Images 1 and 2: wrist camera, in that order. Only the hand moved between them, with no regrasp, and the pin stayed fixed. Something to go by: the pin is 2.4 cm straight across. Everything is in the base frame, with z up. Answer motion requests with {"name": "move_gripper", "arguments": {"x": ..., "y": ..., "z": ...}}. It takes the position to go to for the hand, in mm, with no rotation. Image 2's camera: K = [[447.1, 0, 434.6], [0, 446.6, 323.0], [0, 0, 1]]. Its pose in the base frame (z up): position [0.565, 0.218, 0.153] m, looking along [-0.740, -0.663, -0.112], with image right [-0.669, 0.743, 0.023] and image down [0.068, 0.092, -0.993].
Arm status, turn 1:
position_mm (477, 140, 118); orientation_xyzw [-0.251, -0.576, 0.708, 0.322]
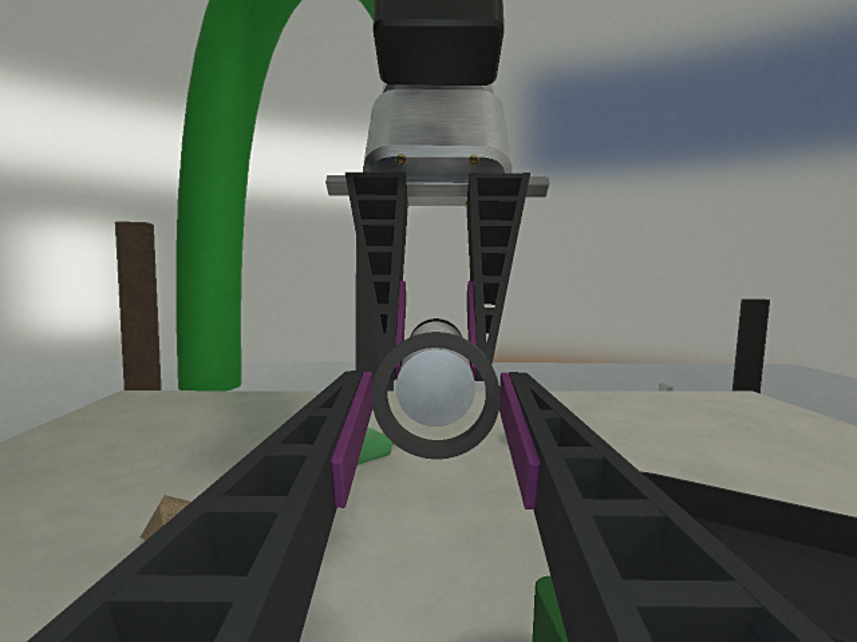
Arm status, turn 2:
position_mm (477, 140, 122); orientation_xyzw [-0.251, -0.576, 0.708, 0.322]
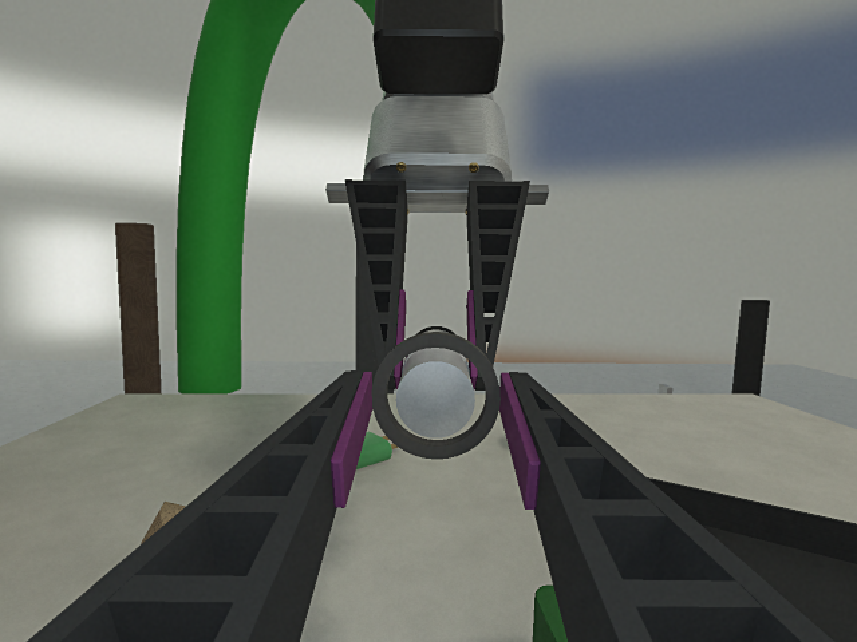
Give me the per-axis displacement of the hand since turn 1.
(0, 0, 4)
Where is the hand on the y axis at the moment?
140 mm
